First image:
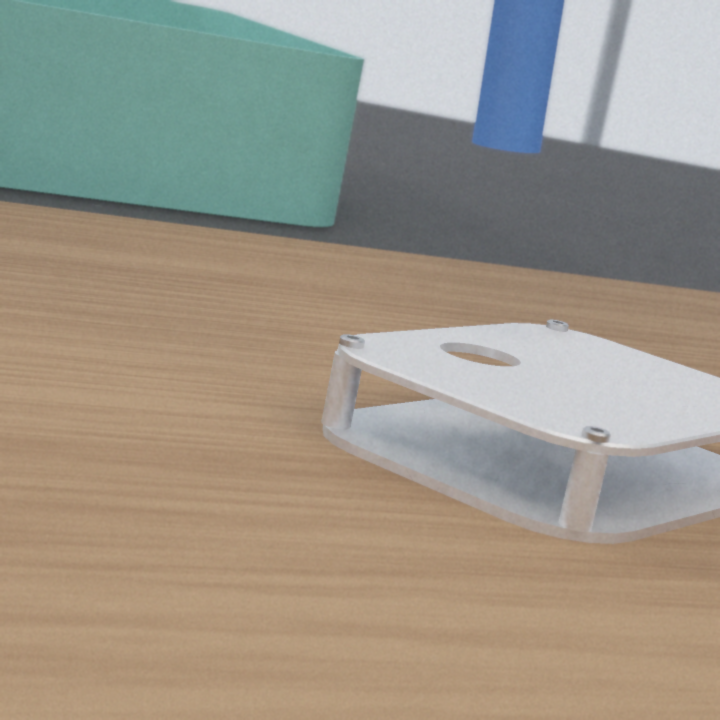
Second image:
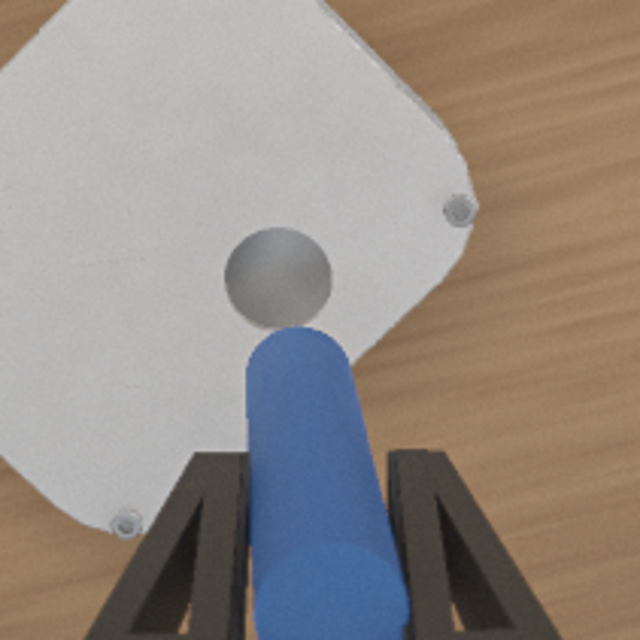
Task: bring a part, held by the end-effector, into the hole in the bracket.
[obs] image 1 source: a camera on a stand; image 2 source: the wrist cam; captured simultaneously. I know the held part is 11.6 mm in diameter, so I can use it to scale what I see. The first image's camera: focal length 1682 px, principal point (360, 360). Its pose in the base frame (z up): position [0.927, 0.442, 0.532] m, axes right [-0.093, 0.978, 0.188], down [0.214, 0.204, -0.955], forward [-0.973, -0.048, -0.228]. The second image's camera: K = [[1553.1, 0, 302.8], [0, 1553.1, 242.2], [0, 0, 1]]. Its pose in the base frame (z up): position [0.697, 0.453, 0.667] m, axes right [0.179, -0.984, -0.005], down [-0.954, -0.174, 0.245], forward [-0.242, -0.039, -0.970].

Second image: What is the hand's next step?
Swing the part's tail end 3 degrees left, pivoting on its leading end. Move the part 3 mm left. Then slide it straight in.
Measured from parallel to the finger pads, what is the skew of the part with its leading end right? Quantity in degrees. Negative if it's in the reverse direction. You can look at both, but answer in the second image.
-3
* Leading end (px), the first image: (506, 146)
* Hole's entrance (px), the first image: (480, 354)
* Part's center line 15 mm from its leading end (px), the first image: (520, 57)
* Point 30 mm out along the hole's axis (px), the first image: (516, 184)
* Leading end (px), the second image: (298, 377)
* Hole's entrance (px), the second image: (278, 280)
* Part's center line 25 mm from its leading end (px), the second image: (310, 464)
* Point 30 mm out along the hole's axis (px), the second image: (272, 352)
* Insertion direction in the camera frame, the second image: [0.00, -0.24, 0.97]
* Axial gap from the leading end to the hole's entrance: 36 mm
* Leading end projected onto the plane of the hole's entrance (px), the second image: (300, 287)
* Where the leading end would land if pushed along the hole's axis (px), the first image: (463, 350)
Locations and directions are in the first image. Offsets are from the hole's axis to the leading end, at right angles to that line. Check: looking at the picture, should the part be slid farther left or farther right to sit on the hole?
Farther right
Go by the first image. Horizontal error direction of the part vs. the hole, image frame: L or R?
L
